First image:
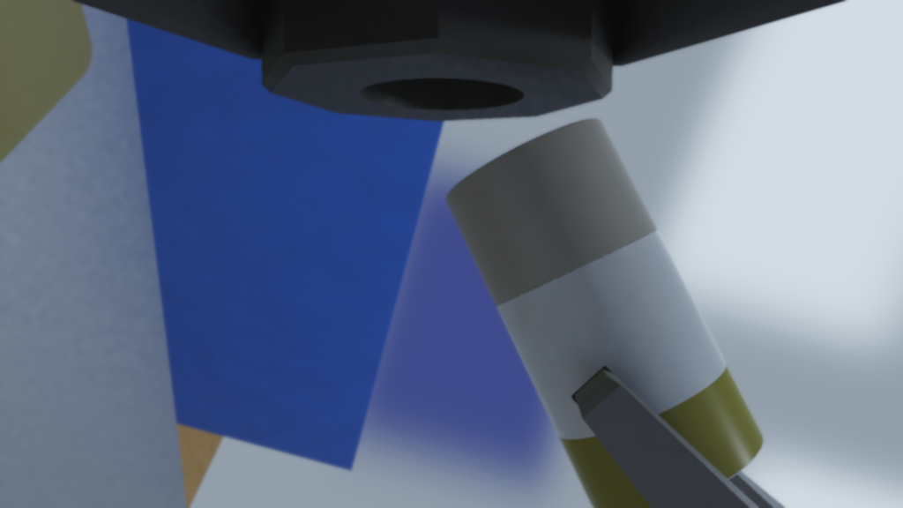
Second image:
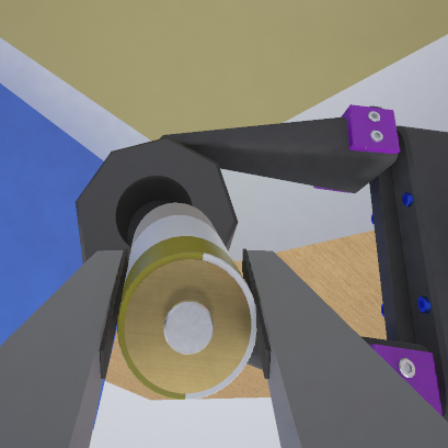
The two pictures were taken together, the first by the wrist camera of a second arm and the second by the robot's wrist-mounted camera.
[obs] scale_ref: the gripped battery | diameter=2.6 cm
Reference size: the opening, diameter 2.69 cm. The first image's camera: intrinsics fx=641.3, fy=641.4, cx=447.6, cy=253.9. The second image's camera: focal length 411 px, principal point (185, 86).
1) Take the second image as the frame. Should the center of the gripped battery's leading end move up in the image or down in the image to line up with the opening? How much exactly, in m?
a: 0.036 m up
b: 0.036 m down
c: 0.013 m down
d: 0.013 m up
d

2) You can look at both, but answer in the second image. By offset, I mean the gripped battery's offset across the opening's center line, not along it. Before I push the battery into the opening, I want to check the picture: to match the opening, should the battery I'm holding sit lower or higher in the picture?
higher

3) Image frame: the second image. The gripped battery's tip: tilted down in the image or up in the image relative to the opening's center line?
up

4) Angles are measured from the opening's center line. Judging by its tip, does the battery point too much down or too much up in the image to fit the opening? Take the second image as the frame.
up
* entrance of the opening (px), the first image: (442, 96)
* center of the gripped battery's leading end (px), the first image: (521, 161)
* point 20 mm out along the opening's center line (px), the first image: (440, 217)
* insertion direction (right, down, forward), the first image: [0.01, -1.00, -0.05]
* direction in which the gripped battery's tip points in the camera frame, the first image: [-0.43, -0.90, 0.09]
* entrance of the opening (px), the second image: (154, 212)
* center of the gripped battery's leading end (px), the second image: (175, 246)
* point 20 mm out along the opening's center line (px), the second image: (148, 194)
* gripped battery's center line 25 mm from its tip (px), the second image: (180, 276)
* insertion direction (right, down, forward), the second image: [0.02, 0.54, 0.84]
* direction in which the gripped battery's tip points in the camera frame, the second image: [-0.07, 0.10, 0.99]
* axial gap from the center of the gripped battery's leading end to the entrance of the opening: 0.011 m
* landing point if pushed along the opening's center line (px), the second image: (176, 253)
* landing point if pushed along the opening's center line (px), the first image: (523, 85)
